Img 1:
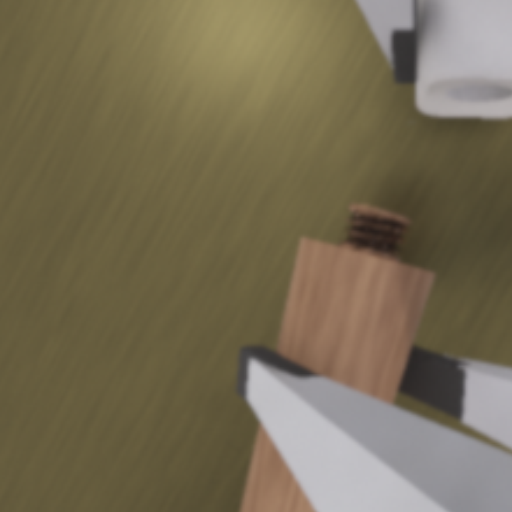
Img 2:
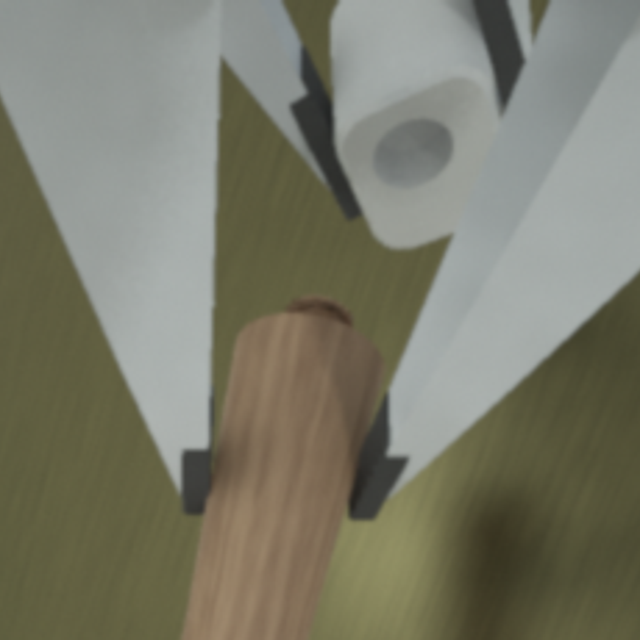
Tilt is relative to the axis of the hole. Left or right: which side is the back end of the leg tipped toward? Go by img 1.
Left
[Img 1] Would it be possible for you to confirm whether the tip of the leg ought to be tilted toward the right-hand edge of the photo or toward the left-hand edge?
It ought to be tilted toward the left-hand edge.
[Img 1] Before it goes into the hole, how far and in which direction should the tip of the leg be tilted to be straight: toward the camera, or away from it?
2° toward the camera
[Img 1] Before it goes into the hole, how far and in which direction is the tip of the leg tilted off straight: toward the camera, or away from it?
2° away from the camera
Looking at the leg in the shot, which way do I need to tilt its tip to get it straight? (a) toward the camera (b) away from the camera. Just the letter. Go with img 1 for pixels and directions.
a
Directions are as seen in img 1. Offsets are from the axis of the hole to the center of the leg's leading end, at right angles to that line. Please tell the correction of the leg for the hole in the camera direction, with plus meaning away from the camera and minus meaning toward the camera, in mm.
-2.0 mm
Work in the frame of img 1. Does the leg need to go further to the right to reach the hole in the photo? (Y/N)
Y
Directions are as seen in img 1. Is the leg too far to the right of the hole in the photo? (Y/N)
N
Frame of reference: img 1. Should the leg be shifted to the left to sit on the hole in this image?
No
